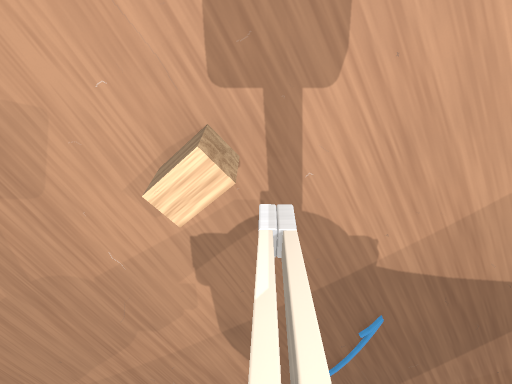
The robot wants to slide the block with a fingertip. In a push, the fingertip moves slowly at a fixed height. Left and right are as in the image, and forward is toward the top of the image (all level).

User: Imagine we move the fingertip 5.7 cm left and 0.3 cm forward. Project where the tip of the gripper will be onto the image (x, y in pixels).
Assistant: [175, 212]

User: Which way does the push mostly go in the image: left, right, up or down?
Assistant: left

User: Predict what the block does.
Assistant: It slides, and turns clockwise by about 30° (seen from above).

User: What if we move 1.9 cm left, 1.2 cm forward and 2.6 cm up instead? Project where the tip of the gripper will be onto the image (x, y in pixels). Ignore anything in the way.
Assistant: [239, 227]

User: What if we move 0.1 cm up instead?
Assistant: [275, 218]

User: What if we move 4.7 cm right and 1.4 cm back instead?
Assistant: [354, 237]

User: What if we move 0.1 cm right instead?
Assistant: [277, 217]
